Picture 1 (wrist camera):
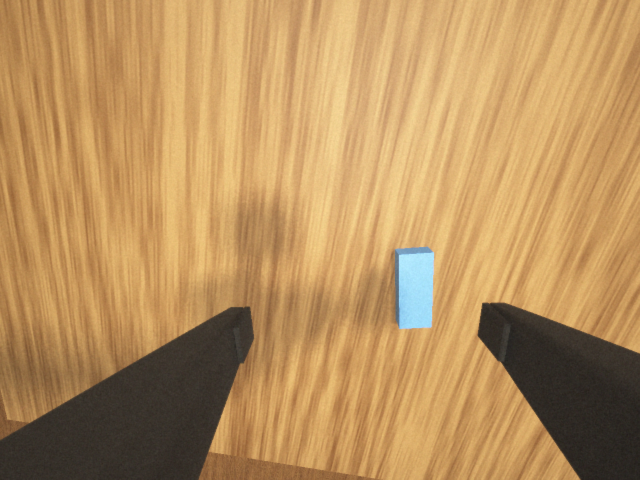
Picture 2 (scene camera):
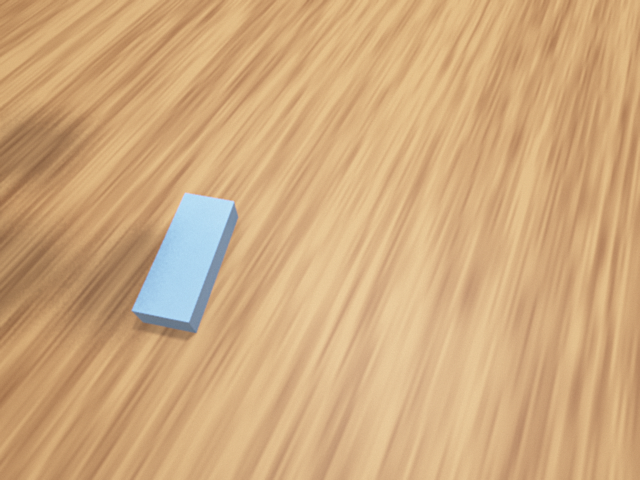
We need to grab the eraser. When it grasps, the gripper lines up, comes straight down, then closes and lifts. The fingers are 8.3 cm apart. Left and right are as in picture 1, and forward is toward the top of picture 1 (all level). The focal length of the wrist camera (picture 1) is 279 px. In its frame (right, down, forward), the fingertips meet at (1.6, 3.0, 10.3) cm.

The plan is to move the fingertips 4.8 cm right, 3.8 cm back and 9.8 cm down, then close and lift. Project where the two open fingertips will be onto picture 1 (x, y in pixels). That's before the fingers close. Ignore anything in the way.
(355, 291) and (469, 289)

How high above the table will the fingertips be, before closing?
0.8 cm

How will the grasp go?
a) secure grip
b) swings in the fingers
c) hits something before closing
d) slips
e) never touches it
a

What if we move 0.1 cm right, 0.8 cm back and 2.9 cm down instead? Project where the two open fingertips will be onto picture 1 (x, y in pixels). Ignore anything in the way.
(271, 303) and (446, 299)

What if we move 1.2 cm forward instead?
(250, 294) and (484, 290)

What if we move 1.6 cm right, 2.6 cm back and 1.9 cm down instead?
(302, 347) and (485, 346)

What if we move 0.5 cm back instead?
(253, 332) and (476, 330)

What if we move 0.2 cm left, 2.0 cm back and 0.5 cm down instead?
(254, 356) and (458, 354)

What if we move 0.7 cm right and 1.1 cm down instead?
(276, 308) and (483, 304)

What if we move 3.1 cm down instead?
(268, 285) and (444, 281)

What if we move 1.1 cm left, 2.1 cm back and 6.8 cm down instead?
(266, 289) and (398, 286)
